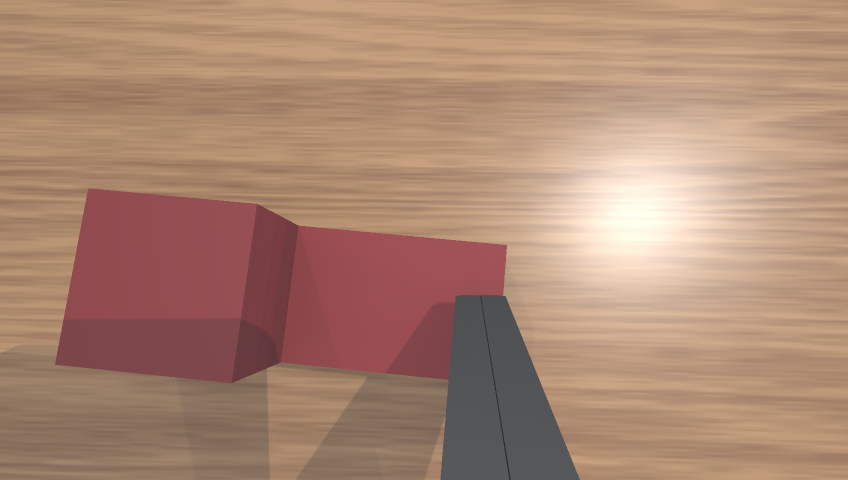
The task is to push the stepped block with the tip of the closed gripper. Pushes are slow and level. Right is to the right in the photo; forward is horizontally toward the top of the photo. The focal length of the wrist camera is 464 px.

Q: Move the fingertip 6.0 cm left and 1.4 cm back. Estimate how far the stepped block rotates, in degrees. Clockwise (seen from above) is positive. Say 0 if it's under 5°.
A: 25

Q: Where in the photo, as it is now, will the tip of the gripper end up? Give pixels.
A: [216, 373]
